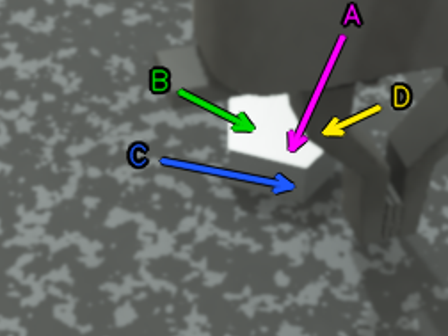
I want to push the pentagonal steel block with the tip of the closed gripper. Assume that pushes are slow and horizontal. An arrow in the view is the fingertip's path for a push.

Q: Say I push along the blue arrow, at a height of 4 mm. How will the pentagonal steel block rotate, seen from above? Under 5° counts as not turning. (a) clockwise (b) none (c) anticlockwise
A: c
